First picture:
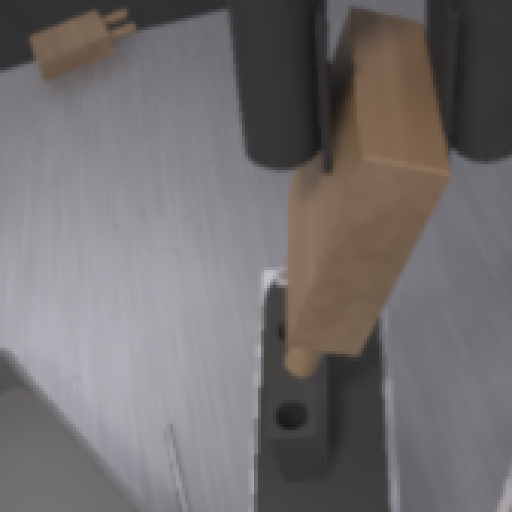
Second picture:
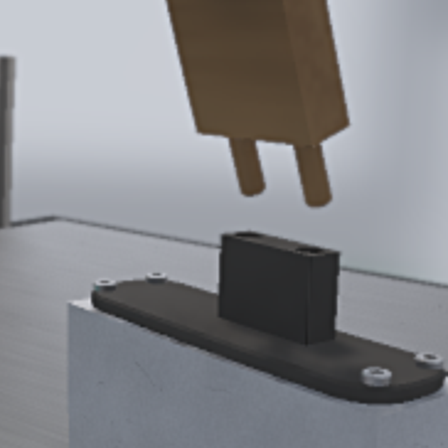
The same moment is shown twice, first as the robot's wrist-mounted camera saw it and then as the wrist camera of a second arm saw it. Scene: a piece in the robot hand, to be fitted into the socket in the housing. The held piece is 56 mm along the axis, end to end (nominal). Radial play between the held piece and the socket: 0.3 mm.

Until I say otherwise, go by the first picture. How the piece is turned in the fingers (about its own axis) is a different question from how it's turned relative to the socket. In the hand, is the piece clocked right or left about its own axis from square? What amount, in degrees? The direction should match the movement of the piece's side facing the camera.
0 degrees
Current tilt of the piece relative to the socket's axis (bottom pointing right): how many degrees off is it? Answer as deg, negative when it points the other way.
-20
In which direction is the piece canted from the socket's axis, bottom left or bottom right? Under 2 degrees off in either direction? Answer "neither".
left
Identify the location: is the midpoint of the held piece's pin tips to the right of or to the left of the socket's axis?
right
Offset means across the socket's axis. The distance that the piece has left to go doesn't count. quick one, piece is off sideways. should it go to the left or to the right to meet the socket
to the left
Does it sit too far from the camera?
Yes.
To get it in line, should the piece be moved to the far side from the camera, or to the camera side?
To the camera side, 3.5 mm.
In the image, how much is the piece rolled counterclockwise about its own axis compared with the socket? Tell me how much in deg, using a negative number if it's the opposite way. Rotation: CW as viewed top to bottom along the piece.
1
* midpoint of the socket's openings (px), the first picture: (292, 371)
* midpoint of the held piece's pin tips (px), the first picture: (299, 320)
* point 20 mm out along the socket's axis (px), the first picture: (274, 308)
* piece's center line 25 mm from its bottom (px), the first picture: (335, 230)
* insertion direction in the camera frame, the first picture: [0.05, 0.63, 0.78]
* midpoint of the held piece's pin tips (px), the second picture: (285, 197)
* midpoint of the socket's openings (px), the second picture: (278, 242)
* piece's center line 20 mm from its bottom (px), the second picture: (265, 107)
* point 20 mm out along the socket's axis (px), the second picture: (284, 149)
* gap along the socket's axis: 10.4 mm
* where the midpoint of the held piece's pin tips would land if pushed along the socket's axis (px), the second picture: (283, 247)
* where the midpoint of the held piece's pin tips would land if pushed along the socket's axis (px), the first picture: (307, 352)
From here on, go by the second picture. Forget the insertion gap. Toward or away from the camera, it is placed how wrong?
Too much toward the camera
